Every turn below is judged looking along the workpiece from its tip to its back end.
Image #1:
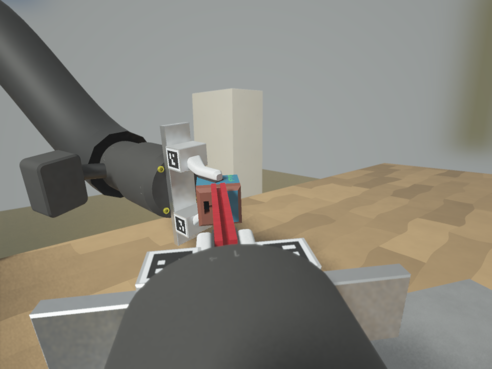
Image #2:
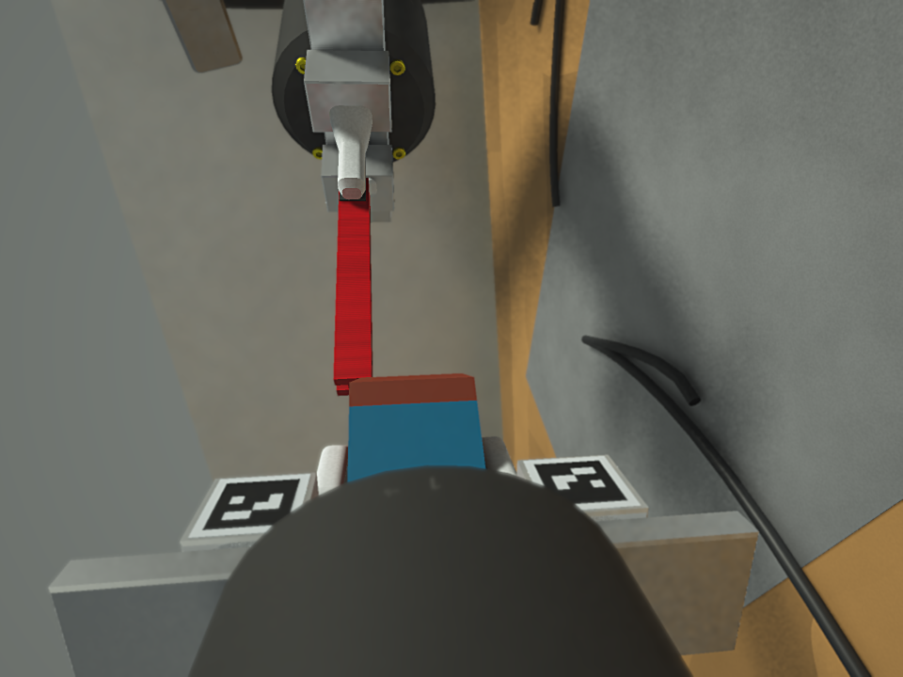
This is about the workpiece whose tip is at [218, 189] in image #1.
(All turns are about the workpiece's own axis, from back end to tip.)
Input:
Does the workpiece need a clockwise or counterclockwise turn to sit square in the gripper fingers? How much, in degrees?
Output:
0 deg
